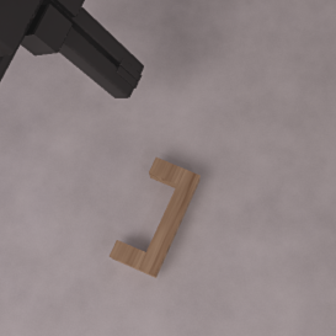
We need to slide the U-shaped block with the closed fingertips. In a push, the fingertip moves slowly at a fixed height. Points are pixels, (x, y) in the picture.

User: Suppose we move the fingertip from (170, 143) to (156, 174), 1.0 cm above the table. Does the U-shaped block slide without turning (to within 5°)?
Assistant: No
